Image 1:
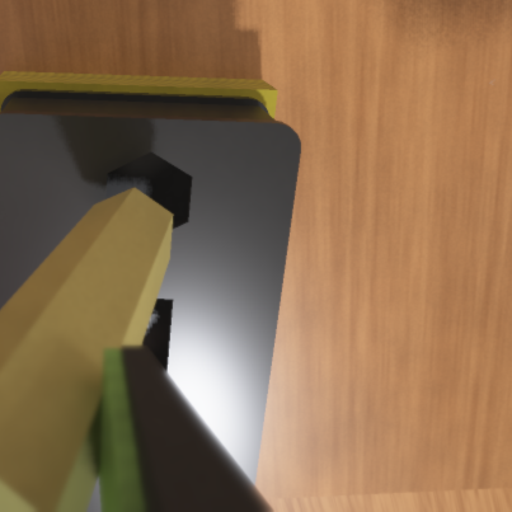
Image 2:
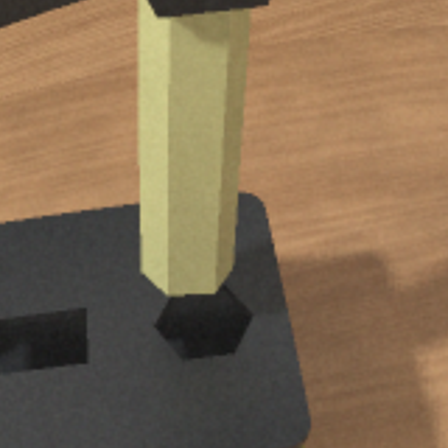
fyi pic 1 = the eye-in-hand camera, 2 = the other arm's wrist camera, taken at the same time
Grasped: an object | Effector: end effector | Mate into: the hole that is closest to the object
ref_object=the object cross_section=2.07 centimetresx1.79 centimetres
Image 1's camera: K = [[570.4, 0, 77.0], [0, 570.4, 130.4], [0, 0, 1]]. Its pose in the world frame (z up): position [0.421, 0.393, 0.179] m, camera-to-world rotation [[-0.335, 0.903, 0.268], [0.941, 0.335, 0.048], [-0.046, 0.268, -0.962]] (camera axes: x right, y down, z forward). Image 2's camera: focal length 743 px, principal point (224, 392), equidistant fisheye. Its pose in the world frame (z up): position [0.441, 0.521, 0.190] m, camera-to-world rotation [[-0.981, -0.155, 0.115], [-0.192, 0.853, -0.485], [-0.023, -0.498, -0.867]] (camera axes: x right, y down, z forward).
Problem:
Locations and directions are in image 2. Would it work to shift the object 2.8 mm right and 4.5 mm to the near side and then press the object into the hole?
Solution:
No. Tilt the object's back end 5 deg left and 14 deg to the near side, pivoting on its tip. Then make that move, and push it straight in.
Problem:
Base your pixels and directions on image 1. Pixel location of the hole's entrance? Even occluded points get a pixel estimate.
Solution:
(148, 197)
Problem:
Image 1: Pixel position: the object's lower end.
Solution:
(131, 231)
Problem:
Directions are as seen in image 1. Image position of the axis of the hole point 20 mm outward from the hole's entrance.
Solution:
(155, 233)
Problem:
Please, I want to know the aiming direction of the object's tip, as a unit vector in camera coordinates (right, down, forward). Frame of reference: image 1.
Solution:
[0.27, -0.15, 0.95]
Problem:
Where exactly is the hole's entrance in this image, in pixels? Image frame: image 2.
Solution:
(203, 320)
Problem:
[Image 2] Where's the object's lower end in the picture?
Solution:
(187, 269)
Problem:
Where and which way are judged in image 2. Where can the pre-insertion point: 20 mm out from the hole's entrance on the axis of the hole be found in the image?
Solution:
(199, 266)
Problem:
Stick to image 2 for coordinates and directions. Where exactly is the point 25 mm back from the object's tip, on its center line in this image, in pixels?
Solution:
(189, 173)
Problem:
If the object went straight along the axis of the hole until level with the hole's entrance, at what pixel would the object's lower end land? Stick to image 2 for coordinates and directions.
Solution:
(191, 306)
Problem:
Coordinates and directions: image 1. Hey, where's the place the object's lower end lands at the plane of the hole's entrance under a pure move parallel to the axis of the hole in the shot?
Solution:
(129, 206)
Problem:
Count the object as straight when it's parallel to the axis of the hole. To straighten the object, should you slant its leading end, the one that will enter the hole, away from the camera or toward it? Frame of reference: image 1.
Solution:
toward
